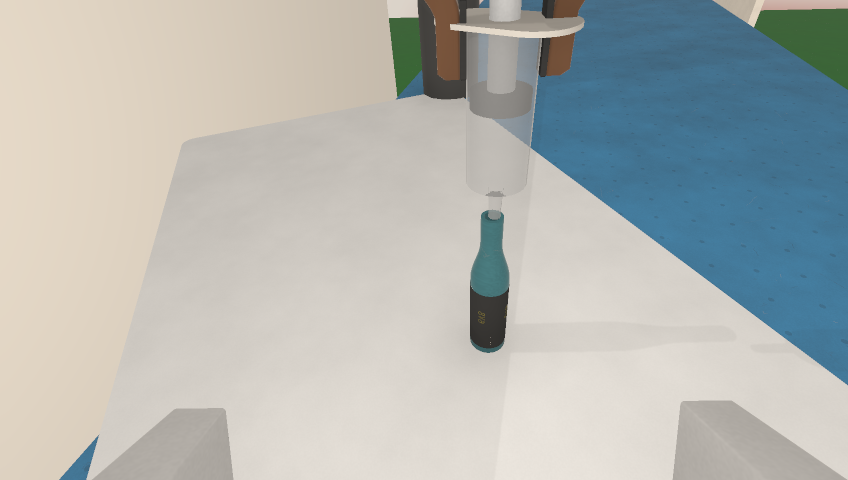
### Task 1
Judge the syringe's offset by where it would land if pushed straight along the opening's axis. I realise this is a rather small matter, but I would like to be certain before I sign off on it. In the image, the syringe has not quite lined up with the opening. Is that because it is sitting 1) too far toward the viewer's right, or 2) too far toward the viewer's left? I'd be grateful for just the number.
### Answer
1

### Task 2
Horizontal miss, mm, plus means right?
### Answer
1 mm

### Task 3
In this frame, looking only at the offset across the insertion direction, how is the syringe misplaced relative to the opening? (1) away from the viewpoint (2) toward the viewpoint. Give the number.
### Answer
2

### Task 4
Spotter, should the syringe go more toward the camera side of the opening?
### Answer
No
